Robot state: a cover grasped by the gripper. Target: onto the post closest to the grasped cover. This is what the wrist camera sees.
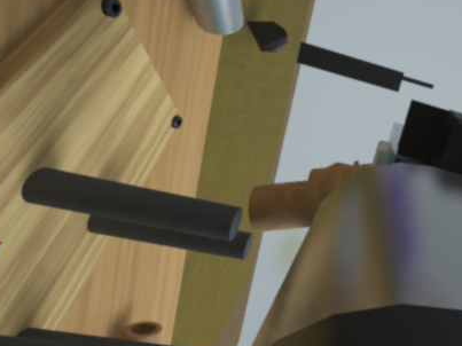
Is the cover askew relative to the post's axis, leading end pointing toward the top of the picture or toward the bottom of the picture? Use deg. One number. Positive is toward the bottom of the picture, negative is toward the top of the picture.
+17
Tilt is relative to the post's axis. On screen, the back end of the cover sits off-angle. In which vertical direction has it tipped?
Up
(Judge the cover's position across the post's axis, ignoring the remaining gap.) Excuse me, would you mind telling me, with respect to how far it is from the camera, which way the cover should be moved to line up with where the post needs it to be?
Nearer the camera
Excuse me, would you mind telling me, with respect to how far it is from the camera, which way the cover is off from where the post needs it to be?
Too far from the camera
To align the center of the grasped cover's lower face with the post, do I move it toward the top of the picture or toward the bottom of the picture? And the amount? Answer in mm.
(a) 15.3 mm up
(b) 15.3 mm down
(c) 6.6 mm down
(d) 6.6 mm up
c
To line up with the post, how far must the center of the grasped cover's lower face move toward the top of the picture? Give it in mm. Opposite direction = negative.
-6.6
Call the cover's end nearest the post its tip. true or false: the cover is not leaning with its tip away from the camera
false
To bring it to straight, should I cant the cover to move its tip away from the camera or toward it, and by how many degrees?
Tip toward the camera, 14°
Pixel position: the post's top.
x=236, y=224
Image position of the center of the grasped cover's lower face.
x=258, y=208
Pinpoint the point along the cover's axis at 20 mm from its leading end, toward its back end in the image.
x=313, y=203
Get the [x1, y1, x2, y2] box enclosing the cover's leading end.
[247, 185, 267, 232]
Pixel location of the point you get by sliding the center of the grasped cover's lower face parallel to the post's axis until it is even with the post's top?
x=247, y=206
